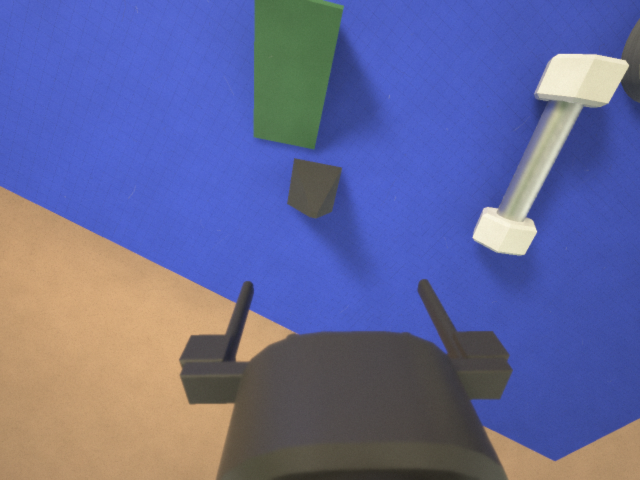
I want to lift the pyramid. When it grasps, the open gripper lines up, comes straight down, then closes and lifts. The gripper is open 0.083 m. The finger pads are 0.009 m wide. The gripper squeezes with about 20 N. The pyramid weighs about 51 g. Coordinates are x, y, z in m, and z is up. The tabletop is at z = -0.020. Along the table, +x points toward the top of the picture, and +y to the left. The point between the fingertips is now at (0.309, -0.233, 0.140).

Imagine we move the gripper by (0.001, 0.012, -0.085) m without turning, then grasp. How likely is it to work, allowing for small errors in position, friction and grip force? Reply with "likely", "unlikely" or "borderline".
unlikely
